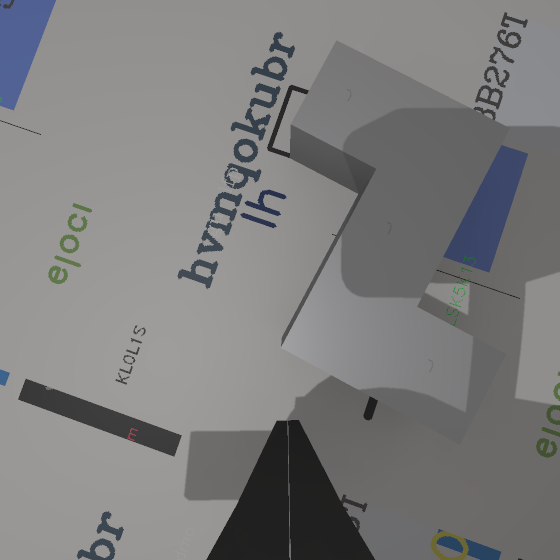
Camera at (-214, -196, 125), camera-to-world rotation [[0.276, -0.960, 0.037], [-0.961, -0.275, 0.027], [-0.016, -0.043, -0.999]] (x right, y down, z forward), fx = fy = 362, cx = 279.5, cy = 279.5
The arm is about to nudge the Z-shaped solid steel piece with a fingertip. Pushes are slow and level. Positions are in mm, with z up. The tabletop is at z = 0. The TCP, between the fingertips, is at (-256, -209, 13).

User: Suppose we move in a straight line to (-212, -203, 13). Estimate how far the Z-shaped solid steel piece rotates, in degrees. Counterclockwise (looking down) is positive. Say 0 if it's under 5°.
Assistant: -14

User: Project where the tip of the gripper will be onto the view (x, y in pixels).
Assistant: (308, 297)

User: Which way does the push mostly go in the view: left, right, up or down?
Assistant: up

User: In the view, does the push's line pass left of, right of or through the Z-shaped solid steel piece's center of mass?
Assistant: Left of it
